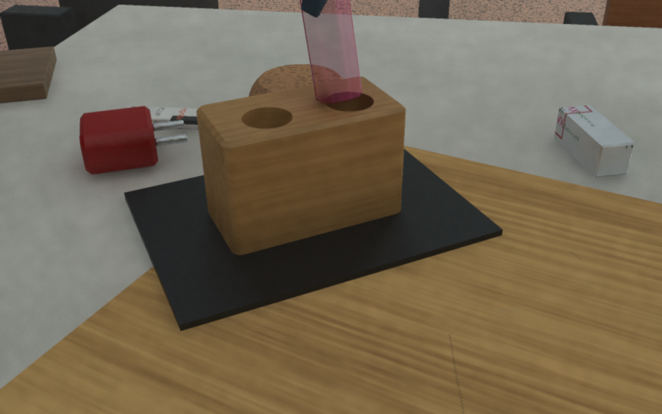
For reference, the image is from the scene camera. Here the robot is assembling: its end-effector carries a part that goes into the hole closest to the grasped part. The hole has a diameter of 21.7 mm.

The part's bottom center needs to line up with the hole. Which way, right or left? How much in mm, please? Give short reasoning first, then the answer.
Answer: Bottom at (339, 97), hole at (349, 101)
Gap along the axis ≈ 1.8 mm
Pushed straight in, it lands at (339, 100)
Its miss has a component of 10.2 px left
Scale that way ≈ 2.26 px/mm
Offset = 10.2 / 2.26 = 4.5 mm
Answer: 4.5 mm right

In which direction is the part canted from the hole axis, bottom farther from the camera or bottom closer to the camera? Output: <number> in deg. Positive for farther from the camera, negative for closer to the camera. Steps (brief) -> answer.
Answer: If it were straight, the part would be seen about 67° from end-on
It's seen about 74° from end-on
Its tail end leans 74 - 67 = 7° farther from the camera, so its bottom points closer to the camera
Answer: -7

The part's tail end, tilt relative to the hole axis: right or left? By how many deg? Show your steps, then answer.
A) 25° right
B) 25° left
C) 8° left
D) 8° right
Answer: Bottom at (339, 97)
30 mm back along its center line: (328, 29)
If it were straight, that would be at (338, 30)
The difference has a component of 10.1 px left
At about 2.37 px/mm, that's 10.1 / 2.37 = 4.3 mm
Its tail end leans asin(4.3 / 30) = 8° that way, so its bottom points right
Answer: C

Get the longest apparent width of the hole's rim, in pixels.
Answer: 49

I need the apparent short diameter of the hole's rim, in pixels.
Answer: 20

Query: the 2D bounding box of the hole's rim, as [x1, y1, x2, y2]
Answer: [324, 91, 373, 111]

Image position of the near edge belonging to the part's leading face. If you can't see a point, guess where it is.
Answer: (338, 103)

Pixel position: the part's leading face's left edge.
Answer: (318, 100)

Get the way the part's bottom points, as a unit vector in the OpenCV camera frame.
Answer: [0.15, 0.89, 0.42]

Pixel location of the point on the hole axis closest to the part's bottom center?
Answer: (349, 97)
